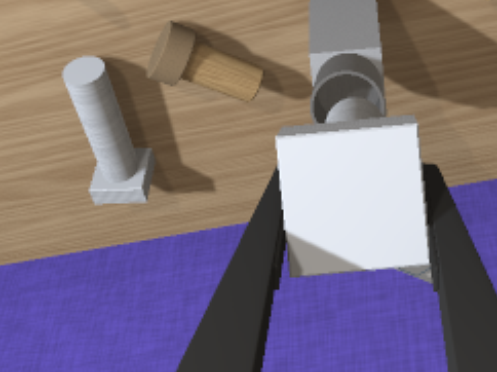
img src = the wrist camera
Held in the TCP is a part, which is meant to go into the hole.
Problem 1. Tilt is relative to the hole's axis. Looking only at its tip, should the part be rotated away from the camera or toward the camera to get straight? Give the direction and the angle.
Toward the camera, 9°
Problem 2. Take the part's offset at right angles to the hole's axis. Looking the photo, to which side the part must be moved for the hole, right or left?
Left
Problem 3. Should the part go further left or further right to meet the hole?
left
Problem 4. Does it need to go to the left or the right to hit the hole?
left
